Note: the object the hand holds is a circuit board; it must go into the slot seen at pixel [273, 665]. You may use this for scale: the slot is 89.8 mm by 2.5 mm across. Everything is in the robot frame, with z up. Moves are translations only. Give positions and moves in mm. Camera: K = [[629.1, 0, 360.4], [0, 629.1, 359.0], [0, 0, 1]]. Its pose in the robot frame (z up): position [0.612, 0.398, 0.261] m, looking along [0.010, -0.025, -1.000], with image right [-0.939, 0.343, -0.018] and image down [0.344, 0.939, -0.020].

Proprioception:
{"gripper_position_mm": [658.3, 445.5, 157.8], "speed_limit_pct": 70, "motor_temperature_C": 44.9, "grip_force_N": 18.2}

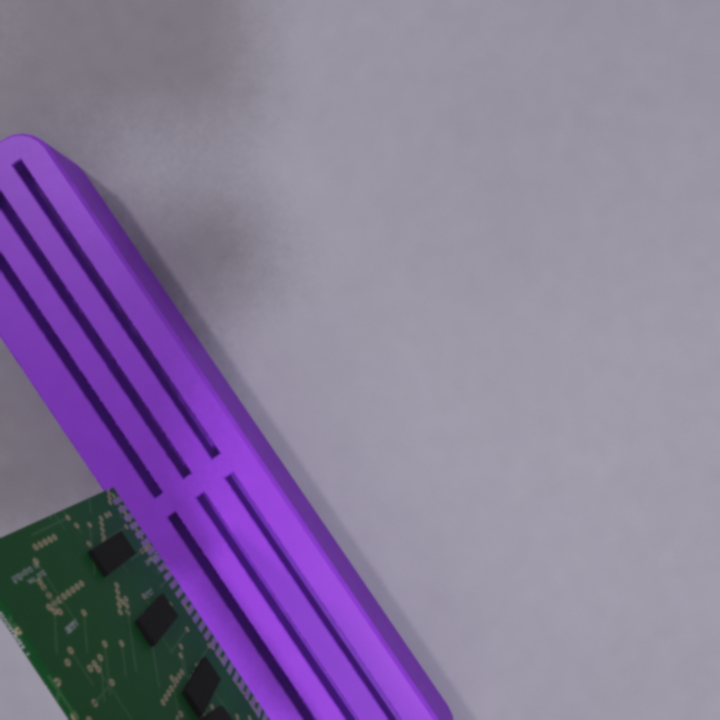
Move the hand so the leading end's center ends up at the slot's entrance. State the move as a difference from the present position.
[1.1, 12.6, -29.1]
